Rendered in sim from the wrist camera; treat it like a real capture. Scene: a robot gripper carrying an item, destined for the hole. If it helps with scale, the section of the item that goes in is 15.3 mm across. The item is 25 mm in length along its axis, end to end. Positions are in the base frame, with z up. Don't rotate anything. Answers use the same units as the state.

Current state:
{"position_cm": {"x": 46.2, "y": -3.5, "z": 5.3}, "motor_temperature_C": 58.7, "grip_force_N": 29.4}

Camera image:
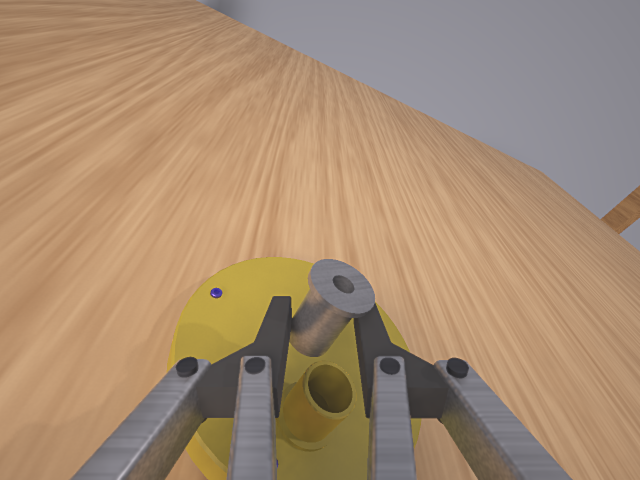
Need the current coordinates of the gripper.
{"x": 46.2, "y": -3.5, "z": 5.3}

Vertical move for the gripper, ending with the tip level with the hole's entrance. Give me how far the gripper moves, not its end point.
{"x": 0.0, "y": 0.0, "z": -0.7}
